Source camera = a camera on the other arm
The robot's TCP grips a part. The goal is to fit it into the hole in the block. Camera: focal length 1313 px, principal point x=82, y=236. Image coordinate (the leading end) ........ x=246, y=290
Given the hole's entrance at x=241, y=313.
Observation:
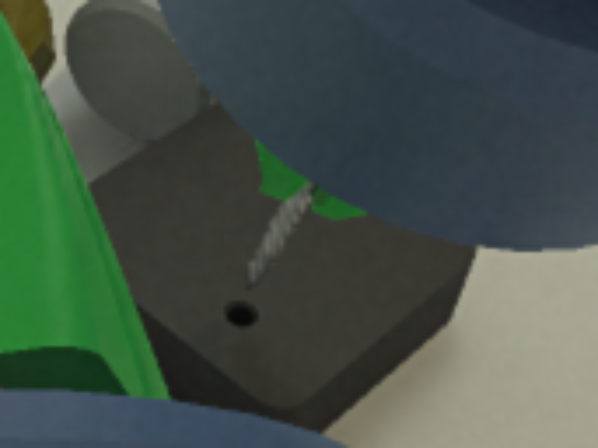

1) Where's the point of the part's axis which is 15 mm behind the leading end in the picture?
x=276, y=235
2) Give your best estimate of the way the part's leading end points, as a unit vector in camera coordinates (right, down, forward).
[-0.26, 0.65, 0.71]
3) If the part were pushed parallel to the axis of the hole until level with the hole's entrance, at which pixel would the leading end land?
x=241, y=314
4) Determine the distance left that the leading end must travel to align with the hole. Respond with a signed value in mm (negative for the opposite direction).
0.1
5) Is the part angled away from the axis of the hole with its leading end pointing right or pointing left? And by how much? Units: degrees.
Left, 12.0°
